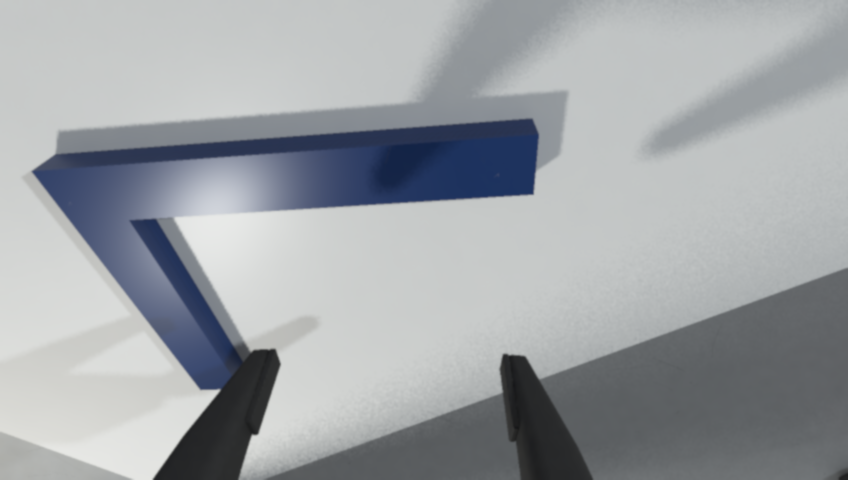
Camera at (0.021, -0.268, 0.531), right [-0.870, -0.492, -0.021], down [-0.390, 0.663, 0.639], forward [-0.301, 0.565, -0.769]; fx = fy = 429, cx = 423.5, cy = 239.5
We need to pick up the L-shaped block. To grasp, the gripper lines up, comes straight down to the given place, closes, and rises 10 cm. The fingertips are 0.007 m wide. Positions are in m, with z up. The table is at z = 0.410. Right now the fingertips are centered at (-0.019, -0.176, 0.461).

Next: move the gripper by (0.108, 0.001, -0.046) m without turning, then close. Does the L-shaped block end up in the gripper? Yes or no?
No
